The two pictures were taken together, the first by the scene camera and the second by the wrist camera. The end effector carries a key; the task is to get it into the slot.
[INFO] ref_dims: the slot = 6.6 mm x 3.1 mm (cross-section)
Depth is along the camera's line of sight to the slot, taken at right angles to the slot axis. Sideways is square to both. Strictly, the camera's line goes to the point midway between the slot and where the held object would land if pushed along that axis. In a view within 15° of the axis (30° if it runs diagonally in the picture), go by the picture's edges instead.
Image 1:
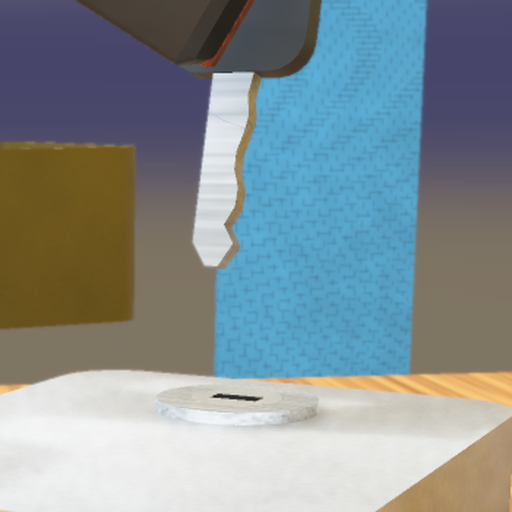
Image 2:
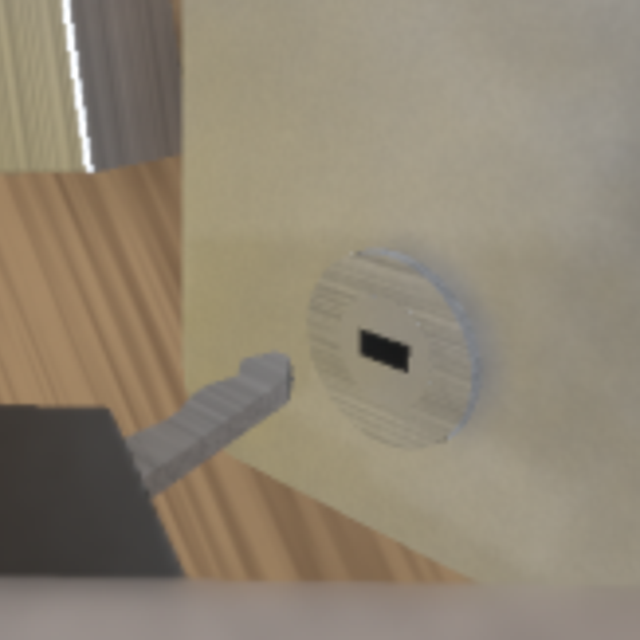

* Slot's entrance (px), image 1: [236, 397]
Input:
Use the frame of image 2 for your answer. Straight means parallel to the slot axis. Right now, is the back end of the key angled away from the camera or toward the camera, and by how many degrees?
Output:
Away from the camera, 8.0 degrees
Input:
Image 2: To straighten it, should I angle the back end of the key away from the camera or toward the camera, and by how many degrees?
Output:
Toward the camera, 8.0 degrees
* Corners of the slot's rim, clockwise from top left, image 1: [209, 397], [218, 393], [264, 398], [255, 401]
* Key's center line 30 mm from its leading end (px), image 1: [243, 37]
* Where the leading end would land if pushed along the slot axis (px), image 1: [212, 400]
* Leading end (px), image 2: [284, 365]
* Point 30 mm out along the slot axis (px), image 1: [242, 169]
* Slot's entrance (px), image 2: [383, 350]
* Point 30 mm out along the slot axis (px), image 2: [177, 425]
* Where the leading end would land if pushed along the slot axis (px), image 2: [400, 324]
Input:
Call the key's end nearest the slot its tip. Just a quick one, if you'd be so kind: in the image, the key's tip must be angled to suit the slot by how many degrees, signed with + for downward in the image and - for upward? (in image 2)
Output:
+11.8°
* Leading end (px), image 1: [215, 267]
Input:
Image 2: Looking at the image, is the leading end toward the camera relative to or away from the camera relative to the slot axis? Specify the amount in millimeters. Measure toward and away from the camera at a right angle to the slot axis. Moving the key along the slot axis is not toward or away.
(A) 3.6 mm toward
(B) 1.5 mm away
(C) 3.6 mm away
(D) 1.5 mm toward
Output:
A
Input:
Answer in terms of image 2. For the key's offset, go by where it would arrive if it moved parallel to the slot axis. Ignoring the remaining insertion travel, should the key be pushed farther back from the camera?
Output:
Yes.
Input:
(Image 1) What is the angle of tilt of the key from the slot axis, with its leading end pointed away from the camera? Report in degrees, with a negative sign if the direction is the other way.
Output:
-13.0
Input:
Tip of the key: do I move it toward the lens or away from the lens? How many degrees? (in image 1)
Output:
Away from the lens, 13.0°
